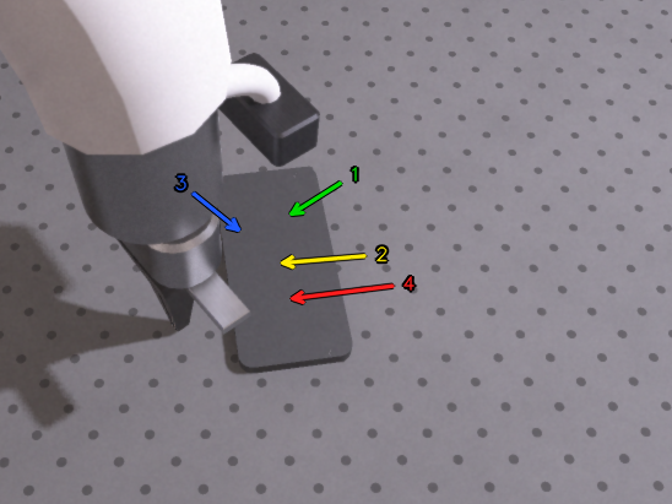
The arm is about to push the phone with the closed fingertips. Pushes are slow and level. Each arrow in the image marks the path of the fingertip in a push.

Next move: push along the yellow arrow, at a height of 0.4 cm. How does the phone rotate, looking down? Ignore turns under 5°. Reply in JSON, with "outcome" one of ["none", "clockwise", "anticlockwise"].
{"outcome": "none"}
